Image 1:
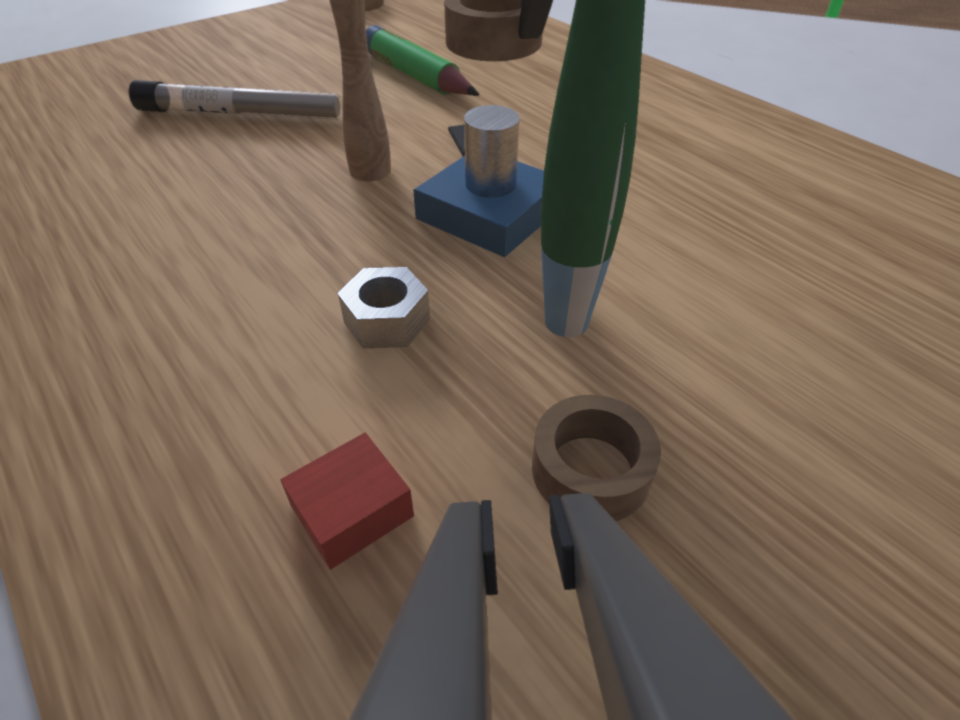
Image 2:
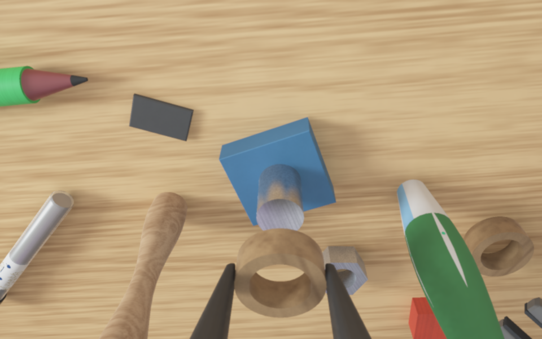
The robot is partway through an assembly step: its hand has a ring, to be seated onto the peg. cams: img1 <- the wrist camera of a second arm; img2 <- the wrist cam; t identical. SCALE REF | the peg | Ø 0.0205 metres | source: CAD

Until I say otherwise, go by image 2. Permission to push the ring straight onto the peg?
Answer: Yes. It's lined up and straight, so push it straight on.
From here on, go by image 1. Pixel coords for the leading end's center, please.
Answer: (493, 43)
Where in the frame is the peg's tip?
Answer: (491, 117)
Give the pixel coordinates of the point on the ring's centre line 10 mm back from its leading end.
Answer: (494, 11)
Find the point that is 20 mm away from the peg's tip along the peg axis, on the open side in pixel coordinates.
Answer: (492, 61)
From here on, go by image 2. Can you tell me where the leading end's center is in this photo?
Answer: (280, 260)
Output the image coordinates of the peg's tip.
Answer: (280, 218)
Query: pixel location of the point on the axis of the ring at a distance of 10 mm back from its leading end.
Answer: (280, 280)
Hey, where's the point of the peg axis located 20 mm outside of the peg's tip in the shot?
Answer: (280, 250)
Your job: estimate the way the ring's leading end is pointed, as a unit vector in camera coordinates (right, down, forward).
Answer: [0.02, -0.54, 0.84]
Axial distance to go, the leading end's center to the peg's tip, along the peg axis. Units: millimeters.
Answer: 26.0 mm
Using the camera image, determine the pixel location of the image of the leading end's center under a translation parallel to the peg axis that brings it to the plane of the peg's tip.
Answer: (280, 217)
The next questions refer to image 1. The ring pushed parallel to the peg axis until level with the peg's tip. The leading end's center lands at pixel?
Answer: (492, 117)
